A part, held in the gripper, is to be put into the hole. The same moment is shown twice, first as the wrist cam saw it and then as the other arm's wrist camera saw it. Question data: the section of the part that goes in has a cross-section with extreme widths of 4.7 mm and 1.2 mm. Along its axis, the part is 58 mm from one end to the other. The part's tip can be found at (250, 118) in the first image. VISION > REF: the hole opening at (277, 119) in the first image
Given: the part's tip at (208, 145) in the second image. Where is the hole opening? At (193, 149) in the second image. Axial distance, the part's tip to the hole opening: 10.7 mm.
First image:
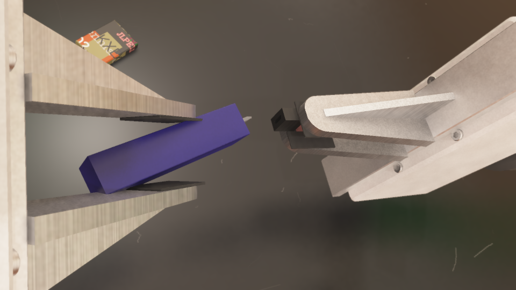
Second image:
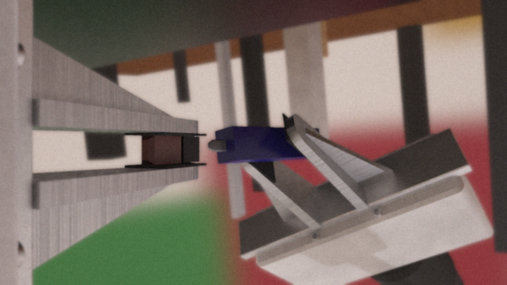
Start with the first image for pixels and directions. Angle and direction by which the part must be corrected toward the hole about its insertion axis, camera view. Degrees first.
9° counterclockwise
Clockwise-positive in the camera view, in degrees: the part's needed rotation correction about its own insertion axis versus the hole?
-9°
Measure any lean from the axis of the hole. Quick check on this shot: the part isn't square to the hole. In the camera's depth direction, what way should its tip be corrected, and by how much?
Toward the camera, 10°
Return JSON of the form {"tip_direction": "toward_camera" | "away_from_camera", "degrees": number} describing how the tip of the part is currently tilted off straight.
{"tip_direction": "away_from_camera", "degrees": 10}
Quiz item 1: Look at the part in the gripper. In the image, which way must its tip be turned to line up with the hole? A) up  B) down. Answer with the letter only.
B
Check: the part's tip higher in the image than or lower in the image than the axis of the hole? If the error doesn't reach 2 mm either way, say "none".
none
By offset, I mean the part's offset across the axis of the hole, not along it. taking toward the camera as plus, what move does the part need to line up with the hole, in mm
+1.6 mm
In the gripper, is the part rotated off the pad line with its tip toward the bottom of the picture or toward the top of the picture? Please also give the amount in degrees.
up, 19°
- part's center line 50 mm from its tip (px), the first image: (120, 169)
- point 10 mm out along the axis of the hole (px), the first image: (254, 119)
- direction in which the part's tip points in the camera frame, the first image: [0.73, -0.33, 0.60]
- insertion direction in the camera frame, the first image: [0.86, -0.02, 0.51]
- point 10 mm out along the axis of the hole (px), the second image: (209, 148)
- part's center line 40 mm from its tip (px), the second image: (283, 144)
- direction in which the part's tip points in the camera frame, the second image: [-0.74, 0.01, -0.67]
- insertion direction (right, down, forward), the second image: [-0.46, 0.00, -0.89]
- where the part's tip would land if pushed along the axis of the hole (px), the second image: (190, 145)
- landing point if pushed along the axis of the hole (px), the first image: (275, 118)
